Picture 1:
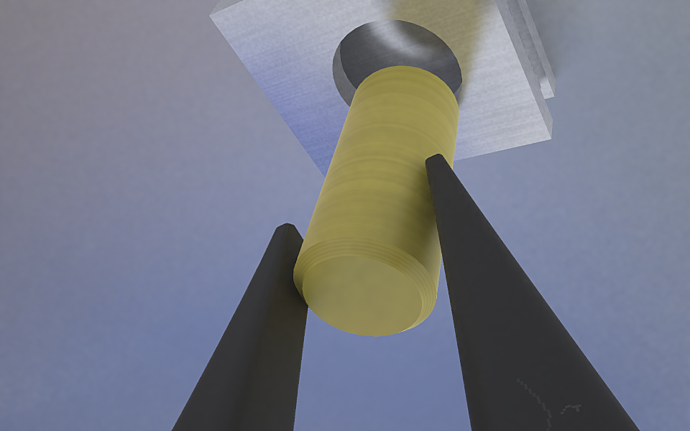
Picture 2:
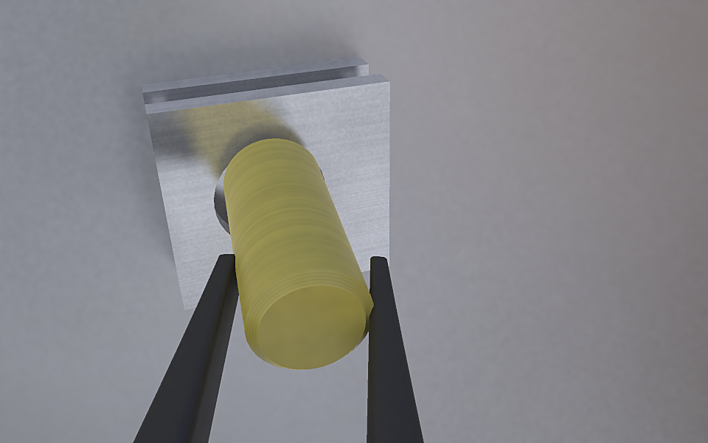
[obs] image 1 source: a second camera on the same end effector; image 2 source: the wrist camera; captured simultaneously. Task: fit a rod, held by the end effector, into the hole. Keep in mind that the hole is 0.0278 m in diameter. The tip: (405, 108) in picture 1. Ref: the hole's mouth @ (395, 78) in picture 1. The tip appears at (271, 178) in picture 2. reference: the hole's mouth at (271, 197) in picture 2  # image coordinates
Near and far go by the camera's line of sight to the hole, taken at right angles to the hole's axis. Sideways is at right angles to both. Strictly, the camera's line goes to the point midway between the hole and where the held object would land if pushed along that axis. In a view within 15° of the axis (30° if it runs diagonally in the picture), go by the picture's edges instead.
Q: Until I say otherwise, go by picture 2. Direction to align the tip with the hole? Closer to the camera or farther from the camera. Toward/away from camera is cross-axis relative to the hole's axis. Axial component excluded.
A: farther
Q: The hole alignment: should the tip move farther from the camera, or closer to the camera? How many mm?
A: farther, 5.9 mm
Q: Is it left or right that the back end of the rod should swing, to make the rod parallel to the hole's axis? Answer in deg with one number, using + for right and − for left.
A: 6
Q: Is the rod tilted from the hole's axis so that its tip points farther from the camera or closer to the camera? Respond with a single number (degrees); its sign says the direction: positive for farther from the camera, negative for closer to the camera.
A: -1
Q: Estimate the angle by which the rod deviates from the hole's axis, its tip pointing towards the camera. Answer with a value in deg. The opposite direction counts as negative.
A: 1
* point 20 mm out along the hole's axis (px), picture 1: (374, 140)
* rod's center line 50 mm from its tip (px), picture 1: (365, 282)
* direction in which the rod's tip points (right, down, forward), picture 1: [0.20, -0.67, 0.72]
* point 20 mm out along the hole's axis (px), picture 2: (291, 237)
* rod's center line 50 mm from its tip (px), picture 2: (309, 316)
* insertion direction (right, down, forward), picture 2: [-0.32, -0.47, 0.82]
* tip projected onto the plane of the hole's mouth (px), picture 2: (269, 174)
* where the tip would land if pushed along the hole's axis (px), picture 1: (407, 101)
